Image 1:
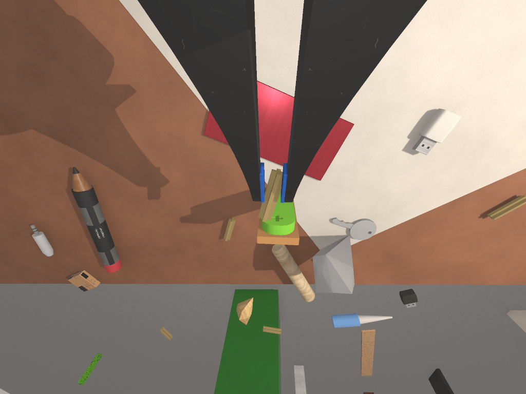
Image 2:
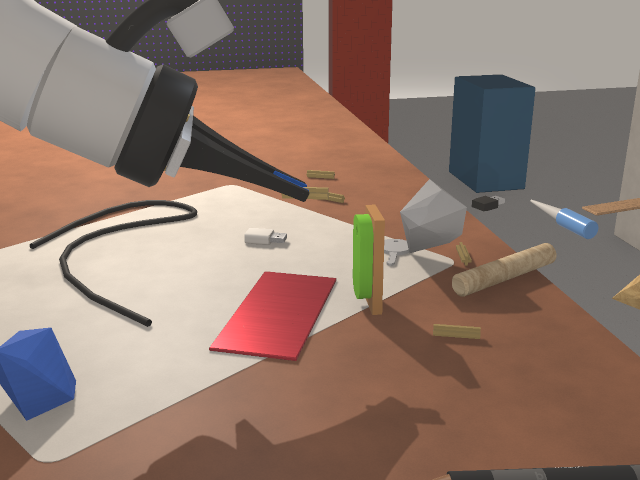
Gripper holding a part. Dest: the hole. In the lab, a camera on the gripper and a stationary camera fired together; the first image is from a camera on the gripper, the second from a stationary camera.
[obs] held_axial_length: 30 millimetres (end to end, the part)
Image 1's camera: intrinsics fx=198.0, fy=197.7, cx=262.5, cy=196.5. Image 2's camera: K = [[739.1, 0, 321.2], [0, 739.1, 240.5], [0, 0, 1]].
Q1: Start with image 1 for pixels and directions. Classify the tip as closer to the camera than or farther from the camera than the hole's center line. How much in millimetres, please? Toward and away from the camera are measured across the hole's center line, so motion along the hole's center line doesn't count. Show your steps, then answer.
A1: Image 1: tip at (264, 217), hole at (277, 218)
Image 2: tip at (328, 193), hole at (356, 230)
Let g be the gap along the axis, d the offset away from image 1's camera, and s the offset to the right in image 1
s ≈ -8.5 mm
In image 1 it looks -0.3 mm out along the axis: 0.82 g + 0.58 d + 0.02 s = -0.3
In image 2 it looks -24.6 mm across the axis (down is positive): 0.93 d - 0.37 s = -24.6
Solving: g = 20.9 mm, d = -29.8 mm
So: Closer, 29.8 mm
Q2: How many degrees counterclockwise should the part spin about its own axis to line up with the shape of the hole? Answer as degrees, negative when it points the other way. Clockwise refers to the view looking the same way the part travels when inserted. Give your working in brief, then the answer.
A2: Across its tip, its midline runs from (258, 216) to (270, 219)
Matched to the hole, that would run from (258, 216) to (270, 219)
So it's rolled about 0°
So: 0
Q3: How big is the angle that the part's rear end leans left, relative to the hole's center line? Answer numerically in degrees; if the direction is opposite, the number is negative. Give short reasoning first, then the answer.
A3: Tip at (264, 217)
30 mm back along its center line: (279, 171)
If it were straight, that would be at (264, 169)
The difference has a component of 14.2 px right
At about 1.97 px/mm, that's 14.2 / 1.97 = 7.2 mm
Its rear end leans asin(7.2 / 30) = 14° that way, so its tip points left
So: -14
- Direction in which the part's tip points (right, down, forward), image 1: [-0.24, 0.84, 0.49]
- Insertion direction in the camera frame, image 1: [0.00, 0.87, 0.49]
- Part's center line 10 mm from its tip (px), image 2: (312, 193)
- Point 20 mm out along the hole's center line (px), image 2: (327, 231)
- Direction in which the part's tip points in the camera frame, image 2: [0.99, 0.04, -0.10]
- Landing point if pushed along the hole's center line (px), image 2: (359, 192)
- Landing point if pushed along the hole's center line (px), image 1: (264, 245)
